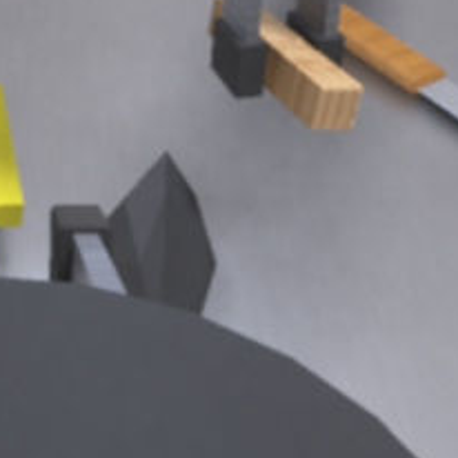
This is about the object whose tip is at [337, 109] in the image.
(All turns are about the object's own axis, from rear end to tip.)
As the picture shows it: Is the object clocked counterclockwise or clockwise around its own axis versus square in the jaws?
clockwise

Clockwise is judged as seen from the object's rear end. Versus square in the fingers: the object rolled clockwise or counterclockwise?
counterclockwise

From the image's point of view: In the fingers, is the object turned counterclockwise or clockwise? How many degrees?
clockwise, 8°
